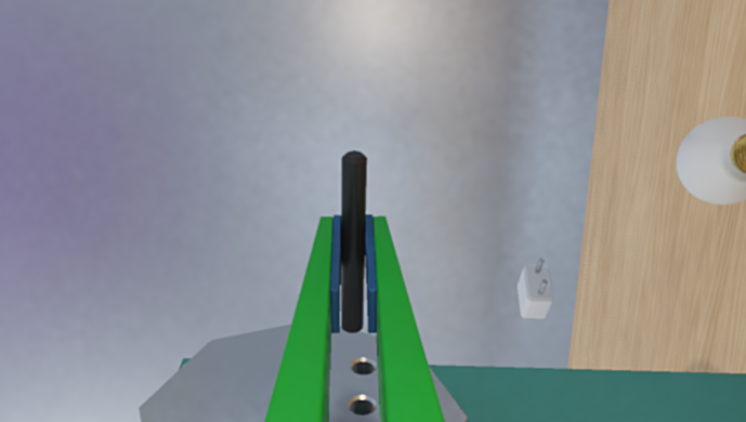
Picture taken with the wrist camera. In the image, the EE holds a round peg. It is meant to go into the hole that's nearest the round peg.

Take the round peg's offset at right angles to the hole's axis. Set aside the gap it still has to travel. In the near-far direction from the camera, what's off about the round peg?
It's too near the camera.
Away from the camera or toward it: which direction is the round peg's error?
Toward the camera.
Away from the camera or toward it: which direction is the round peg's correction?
Away from the camera.
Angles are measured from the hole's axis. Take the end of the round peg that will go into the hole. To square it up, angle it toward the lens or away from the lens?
Toward the lens
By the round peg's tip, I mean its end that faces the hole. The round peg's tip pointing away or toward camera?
away
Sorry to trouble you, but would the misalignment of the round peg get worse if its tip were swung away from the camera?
Yes
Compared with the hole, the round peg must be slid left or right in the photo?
Right
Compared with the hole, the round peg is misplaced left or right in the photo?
Left
